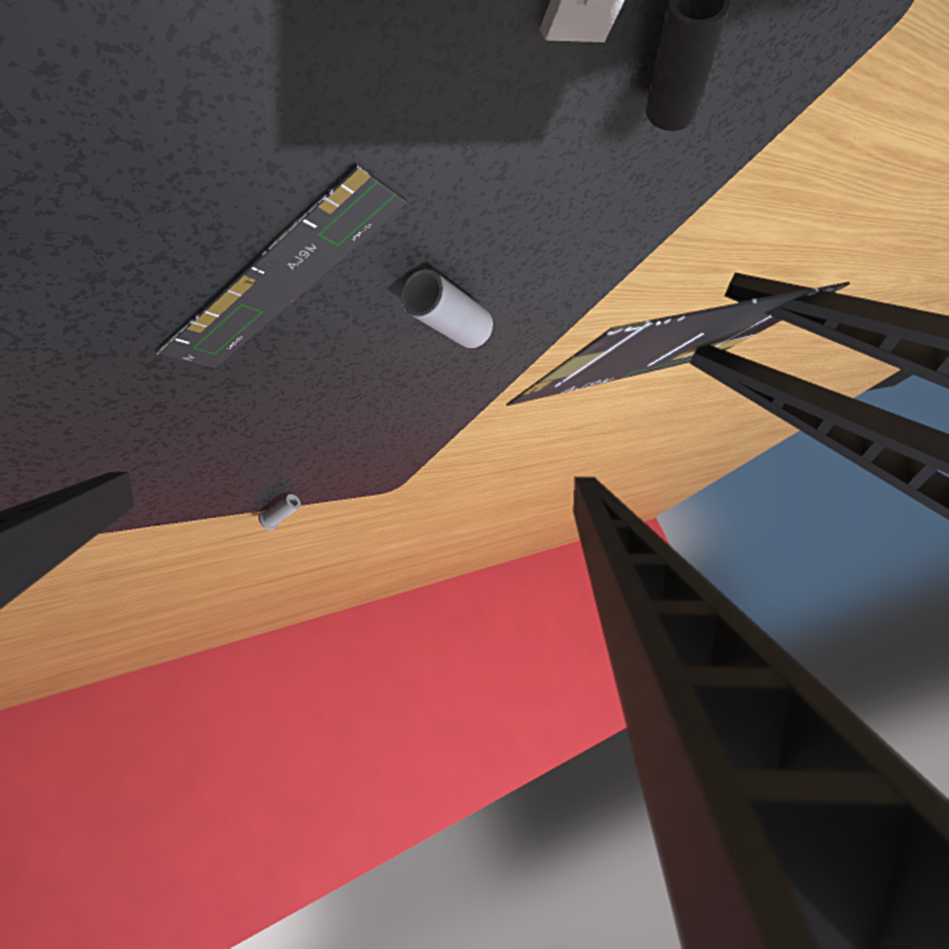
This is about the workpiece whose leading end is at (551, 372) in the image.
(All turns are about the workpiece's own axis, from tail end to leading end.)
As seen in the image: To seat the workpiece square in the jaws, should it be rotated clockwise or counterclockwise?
Counterclockwise
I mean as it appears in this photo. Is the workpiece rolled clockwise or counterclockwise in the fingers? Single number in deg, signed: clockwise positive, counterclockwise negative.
30
